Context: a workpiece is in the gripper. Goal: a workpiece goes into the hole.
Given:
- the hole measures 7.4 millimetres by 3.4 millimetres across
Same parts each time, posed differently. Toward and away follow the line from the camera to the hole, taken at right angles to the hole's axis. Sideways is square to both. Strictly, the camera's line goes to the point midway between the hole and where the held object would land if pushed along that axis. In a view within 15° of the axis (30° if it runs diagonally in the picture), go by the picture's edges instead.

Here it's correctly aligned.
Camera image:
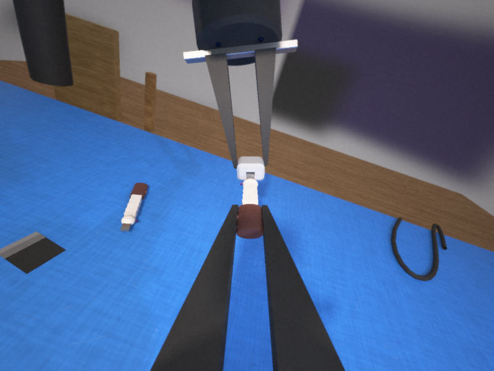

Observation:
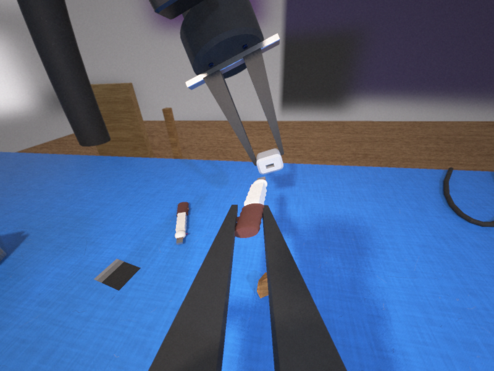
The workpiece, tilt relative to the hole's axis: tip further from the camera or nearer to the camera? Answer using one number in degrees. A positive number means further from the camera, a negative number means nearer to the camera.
2
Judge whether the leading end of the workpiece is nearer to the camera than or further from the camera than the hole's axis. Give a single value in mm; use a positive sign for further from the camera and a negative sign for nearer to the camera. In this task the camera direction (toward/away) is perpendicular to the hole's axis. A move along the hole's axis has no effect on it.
1.1
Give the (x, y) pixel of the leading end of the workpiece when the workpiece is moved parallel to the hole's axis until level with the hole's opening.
[261, 168]
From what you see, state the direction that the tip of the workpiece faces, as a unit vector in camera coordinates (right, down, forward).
[0.18, -0.41, 0.90]

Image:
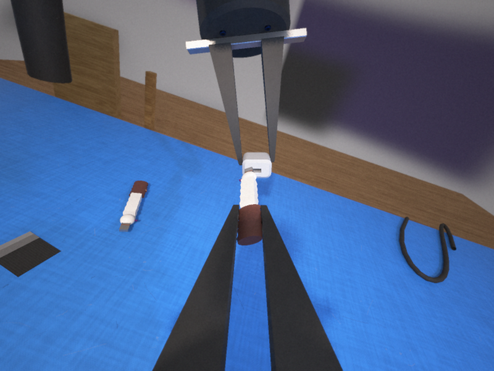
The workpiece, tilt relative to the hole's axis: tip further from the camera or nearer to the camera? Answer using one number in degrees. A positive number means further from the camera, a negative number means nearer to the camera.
-10
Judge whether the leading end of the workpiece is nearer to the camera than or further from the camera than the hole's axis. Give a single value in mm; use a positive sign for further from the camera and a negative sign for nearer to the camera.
-1.8
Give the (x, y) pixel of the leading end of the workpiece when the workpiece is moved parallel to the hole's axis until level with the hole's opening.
[248, 168]
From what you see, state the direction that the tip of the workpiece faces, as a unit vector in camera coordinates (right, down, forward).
[0.00, -0.58, 0.82]

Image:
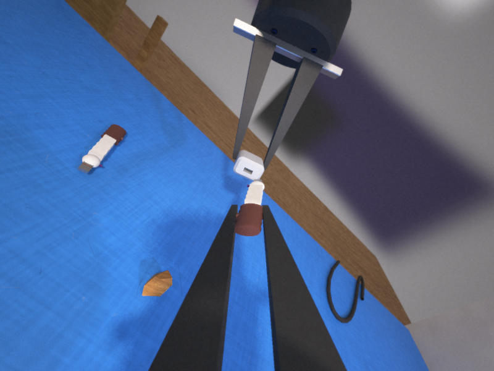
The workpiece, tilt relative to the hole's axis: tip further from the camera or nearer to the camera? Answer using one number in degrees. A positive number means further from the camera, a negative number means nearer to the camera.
4
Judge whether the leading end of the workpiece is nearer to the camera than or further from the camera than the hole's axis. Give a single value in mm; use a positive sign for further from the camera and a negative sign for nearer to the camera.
8.3
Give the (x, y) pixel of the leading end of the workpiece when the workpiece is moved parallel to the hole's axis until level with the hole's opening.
[258, 180]
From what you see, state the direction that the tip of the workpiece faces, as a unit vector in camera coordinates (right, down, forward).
[0.13, -0.37, 0.92]

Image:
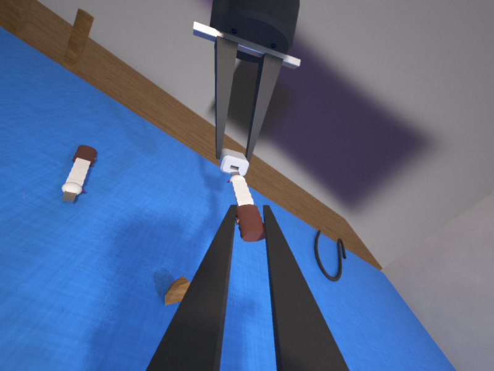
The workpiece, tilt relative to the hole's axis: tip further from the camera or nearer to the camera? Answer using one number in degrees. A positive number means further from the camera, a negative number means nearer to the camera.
-3
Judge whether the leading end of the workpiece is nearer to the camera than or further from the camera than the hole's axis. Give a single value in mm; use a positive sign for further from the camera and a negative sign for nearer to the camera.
-1.3
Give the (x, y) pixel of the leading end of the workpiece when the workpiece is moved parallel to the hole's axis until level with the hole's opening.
[232, 167]
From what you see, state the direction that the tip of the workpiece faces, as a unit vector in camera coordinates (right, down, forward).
[-0.19, -0.51, 0.84]

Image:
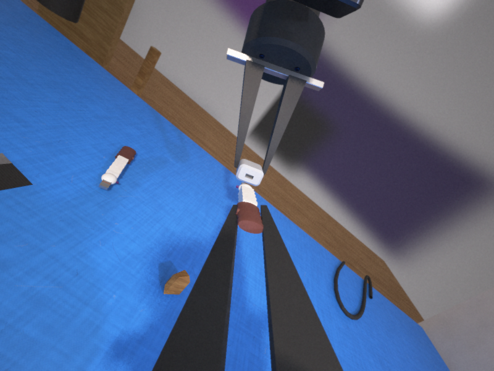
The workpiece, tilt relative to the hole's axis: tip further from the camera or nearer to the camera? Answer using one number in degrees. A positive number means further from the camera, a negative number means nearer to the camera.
4
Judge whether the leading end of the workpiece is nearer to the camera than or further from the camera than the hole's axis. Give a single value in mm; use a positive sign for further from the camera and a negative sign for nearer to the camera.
1.2
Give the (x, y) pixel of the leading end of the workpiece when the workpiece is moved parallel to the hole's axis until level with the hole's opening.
[244, 178]
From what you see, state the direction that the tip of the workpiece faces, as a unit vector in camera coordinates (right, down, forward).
[-0.05, -0.30, 0.95]

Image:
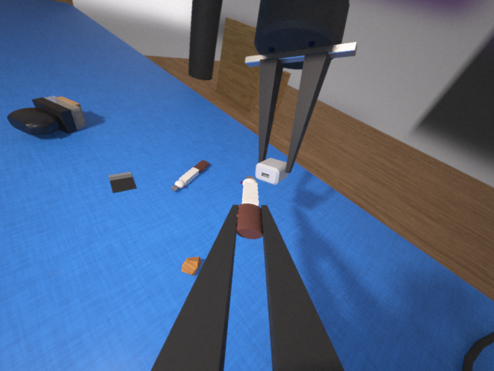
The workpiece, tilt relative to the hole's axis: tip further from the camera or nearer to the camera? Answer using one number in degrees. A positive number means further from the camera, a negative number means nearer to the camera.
28
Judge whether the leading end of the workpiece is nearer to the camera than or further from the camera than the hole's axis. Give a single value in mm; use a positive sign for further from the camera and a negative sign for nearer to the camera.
2.2
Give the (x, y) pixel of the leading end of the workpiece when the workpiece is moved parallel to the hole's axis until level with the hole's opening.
[260, 171]
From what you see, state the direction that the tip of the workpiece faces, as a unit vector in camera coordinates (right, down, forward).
[0.02, -0.43, 0.90]

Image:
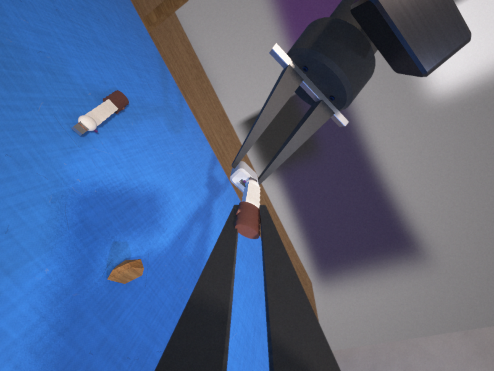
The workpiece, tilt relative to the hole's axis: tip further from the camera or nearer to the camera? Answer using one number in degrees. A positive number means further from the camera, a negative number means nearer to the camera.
1
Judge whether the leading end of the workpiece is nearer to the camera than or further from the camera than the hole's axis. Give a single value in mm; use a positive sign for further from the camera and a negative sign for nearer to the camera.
-4.3
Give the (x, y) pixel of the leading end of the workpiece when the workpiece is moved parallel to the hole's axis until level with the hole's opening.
[252, 178]
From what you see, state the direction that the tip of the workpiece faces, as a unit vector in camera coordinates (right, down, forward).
[0.07, -0.39, 0.92]
